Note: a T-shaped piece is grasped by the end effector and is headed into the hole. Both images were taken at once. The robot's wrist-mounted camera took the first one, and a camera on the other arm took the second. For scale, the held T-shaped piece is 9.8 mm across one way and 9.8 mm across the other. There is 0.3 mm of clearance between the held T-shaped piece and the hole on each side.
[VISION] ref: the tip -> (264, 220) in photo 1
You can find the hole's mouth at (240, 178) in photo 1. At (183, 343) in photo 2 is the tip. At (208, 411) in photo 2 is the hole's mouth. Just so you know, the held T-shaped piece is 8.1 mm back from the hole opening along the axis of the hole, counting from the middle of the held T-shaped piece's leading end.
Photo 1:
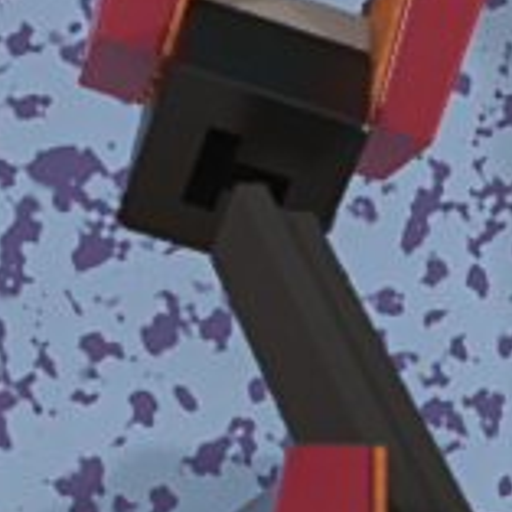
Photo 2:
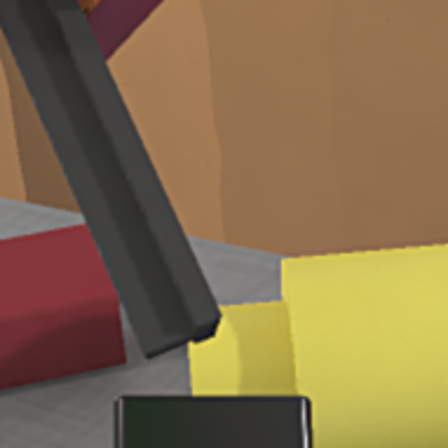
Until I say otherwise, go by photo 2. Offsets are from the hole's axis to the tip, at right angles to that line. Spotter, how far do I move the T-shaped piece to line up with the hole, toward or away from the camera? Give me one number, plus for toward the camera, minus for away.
-1 mm
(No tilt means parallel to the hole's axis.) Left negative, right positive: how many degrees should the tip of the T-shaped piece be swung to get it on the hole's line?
-23°
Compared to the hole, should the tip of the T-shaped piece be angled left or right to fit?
Left.
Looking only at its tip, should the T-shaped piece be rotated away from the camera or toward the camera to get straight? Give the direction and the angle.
Toward the camera, 2°
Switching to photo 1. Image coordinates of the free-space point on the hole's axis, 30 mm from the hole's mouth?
(215, 356)
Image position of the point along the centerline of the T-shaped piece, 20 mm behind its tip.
(330, 352)
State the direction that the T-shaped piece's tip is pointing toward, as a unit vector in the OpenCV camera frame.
[-0.35, -0.59, 0.73]
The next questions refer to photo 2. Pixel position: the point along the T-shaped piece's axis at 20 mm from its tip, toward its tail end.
(119, 199)
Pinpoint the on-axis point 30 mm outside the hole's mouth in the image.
(204, 176)
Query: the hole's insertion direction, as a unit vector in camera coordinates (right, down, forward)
[0.00, 0.95, -0.32]
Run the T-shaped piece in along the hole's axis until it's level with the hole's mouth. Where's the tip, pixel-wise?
(184, 409)
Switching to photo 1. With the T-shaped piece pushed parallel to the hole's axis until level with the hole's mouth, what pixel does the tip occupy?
(270, 177)
